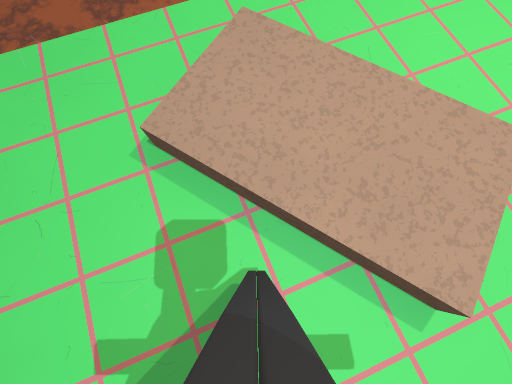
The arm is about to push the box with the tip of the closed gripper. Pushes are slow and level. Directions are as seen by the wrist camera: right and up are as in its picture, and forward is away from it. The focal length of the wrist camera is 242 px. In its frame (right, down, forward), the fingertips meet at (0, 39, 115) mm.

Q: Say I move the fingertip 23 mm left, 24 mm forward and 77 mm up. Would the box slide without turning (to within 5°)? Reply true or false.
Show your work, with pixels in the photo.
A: The push goes from (256, 275) to (217, 126).
In the photo, it goes mostly up.
The center of mass is at (327, 139).
The push's line passes left of the center of mass.
Pushing up, left of the center of mass, turns it clockwise.
Answer: false
